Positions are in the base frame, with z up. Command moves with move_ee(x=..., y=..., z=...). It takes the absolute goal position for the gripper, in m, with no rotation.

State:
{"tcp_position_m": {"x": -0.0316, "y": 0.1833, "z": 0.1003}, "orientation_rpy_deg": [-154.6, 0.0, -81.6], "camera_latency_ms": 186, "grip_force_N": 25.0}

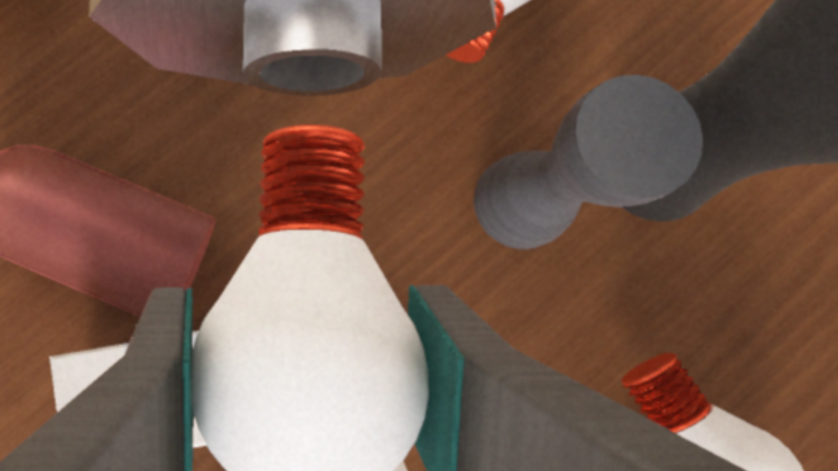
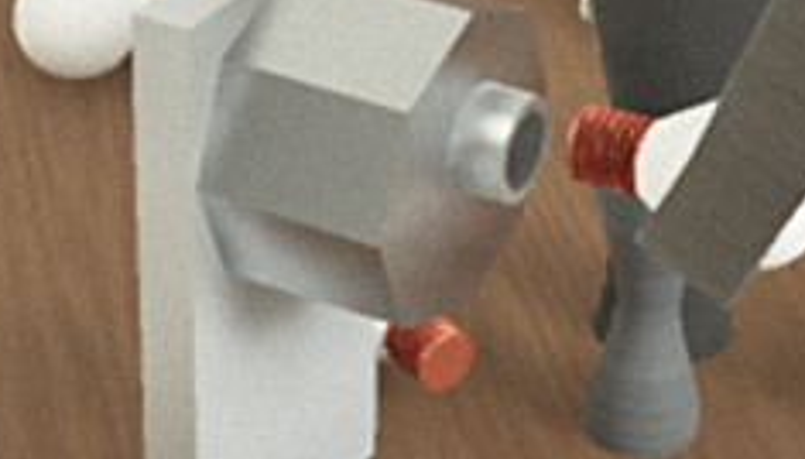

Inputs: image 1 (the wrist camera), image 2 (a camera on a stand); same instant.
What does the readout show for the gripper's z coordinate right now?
0.1003
